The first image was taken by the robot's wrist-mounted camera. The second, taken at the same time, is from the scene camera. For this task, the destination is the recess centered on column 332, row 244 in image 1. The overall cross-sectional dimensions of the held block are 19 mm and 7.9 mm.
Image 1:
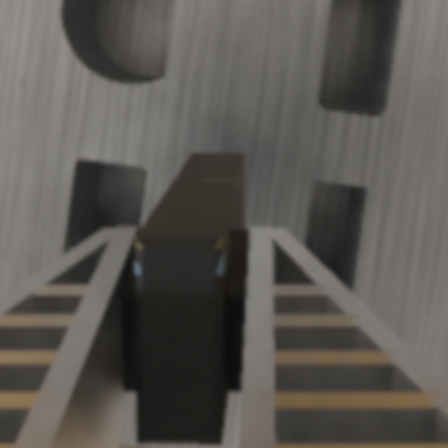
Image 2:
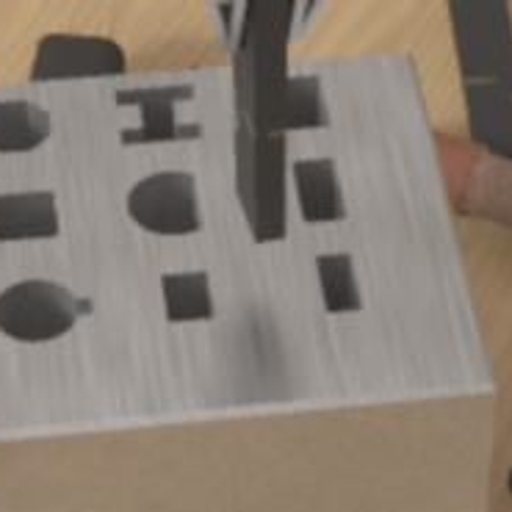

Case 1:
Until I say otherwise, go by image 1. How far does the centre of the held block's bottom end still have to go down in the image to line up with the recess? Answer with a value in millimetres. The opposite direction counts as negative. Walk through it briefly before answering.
Leading end at (218, 215), recess at (332, 244)
Gap along the axis ≈ 20.7 mm
Pushed straight in, it lands at (223, 199)
Its miss has a component of 44.5 px up in the image
Scale that way ≈ 6.0 px/mm
Offset = 44.5 / 6.0 = 7.4 mm
So: +7.4

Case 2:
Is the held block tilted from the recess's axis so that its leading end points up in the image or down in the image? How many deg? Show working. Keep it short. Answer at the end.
Leading end at (218, 215)
50 mm back along its center line: (199, 275)
If it were straight, that would be at (201, 272)
The difference has a component of 3.0 px down in the image
At about 8.68 px/mm, that's 3.0 / 8.68 = 0.3 mm
Its rear end leans asin(0.3 / 50) = 0° that way
So: 0°

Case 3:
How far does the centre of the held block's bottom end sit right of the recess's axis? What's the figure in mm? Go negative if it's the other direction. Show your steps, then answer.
Leading end at (218, 215), recess at (332, 244)
Gap along the axis ≈ 20.7 mm
Pushed straight in, it lands at (223, 199)
Its miss has a component of 109.4 px left
Scale that way ≈ 6.02 px/mm
Offset = 109.4 / 6.02 = 18.2 mm
So: -18.2

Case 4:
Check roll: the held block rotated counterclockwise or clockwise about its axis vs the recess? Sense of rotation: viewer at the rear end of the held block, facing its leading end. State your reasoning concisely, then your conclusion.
Across its leading end, its midline runs from (196, 215) to (240, 215)
Matched to the recess, that would run from (196, 212) to (239, 218)
So it's rolled about 8° counterclockwise
So: counterclockwise
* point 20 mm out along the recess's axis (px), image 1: (338, 263)
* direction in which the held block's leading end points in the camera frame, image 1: [0.01, -0.03, 1.00]
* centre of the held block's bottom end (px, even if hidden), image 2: (260, 216)
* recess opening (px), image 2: (338, 282)
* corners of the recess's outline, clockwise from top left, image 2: (314, 255), (350, 252), (362, 310), (326, 313)
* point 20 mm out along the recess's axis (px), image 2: (340, 225)
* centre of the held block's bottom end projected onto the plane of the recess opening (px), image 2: (261, 275)
